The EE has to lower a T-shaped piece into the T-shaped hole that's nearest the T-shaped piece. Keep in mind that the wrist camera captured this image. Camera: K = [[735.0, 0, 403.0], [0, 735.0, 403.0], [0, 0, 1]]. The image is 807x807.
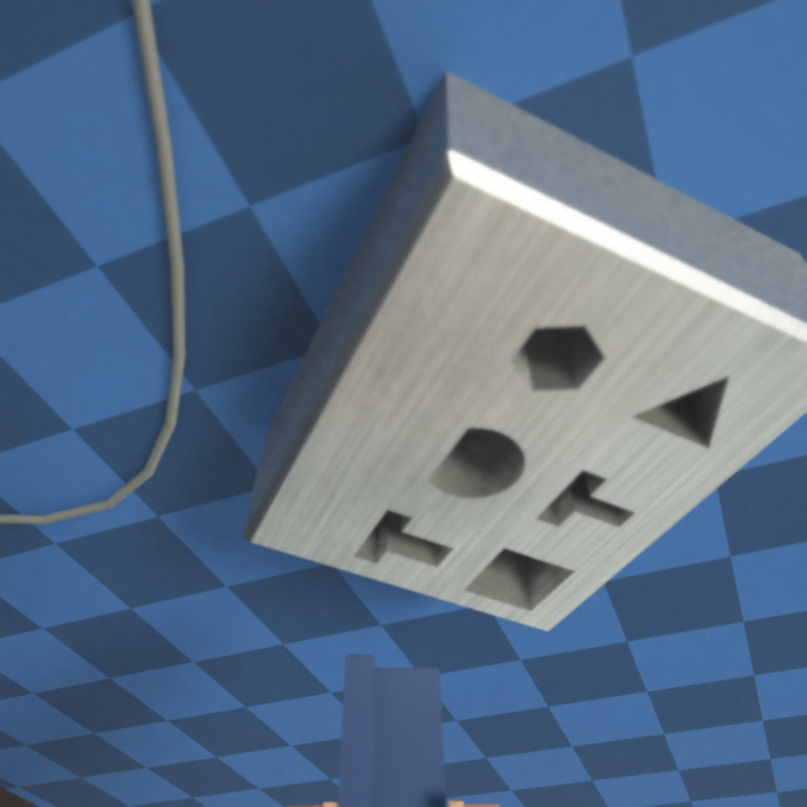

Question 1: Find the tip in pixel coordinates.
(393, 675)
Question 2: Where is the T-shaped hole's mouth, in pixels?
(408, 546)
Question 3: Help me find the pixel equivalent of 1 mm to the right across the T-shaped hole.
5.9
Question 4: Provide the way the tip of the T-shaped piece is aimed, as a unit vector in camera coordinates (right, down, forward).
[-0.01, -0.68, 0.73]
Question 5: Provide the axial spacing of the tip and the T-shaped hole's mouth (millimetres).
21.5 mm
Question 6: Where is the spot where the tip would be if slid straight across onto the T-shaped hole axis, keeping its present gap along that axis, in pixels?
(404, 663)
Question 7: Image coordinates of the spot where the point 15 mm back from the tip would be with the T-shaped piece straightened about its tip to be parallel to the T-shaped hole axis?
(388, 778)
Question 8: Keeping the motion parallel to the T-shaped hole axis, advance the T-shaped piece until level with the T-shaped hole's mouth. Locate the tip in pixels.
(398, 559)
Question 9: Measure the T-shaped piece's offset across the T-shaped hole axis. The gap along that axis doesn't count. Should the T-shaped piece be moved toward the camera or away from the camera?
toward the camera
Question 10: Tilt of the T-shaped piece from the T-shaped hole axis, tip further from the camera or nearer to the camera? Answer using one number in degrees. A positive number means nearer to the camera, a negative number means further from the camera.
+1
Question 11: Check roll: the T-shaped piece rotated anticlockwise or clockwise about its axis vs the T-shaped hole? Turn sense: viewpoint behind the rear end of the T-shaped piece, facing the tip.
anticlockwise
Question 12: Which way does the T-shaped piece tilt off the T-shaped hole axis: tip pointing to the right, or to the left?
left
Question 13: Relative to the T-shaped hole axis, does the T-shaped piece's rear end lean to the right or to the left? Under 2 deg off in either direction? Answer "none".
right
